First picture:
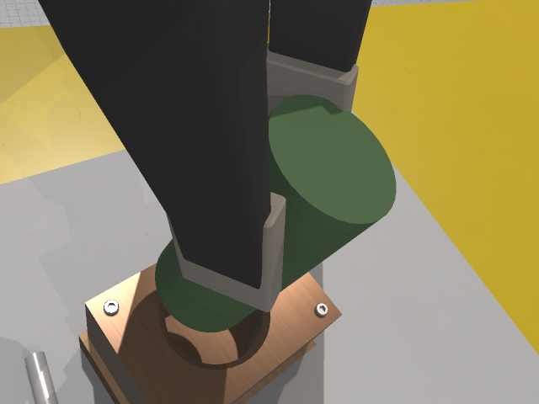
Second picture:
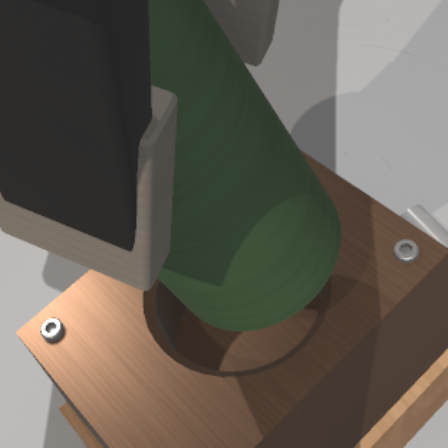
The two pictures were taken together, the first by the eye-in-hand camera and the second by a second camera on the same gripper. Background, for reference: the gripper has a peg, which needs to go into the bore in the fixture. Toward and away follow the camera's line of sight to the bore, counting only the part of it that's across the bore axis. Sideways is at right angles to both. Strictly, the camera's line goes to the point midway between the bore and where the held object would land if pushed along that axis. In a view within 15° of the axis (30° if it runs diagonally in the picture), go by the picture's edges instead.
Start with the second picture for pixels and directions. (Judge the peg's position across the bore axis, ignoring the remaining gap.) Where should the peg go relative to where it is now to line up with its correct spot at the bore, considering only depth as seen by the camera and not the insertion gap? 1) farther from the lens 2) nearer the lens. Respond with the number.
1
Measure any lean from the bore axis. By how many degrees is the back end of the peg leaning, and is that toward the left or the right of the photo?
13°, toward the left.
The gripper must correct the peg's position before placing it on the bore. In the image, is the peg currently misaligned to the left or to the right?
To the right
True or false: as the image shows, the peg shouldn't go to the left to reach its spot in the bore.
False
